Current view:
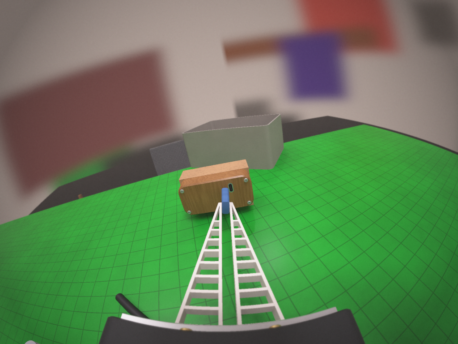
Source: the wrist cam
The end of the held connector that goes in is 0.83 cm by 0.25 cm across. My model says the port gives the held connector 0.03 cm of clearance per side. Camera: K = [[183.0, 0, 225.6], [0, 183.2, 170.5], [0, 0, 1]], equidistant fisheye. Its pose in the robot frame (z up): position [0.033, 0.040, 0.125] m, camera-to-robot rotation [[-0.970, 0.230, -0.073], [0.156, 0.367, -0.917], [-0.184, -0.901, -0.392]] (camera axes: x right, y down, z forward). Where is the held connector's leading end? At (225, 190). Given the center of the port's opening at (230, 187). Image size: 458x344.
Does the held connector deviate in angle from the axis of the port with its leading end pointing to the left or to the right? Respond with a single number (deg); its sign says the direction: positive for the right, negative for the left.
0

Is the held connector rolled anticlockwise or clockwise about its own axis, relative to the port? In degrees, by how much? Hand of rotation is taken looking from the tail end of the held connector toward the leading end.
Can't tell exactly from this view: probably between 33 degrees clockwise and 0 degrees. I'd look again from closer, or from another side.

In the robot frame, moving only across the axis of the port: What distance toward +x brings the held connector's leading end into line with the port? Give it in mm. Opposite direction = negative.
-5.9

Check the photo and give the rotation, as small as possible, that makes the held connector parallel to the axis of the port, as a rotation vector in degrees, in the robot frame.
[0, 0, 0]

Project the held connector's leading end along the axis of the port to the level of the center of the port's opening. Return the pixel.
(225, 188)

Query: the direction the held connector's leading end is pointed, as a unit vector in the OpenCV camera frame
[-0.02, -0.39, 0.92]

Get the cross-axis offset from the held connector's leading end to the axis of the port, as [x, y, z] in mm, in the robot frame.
[-5.9, 0.8, 0.1]

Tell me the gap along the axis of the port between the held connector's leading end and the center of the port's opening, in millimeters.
2.9
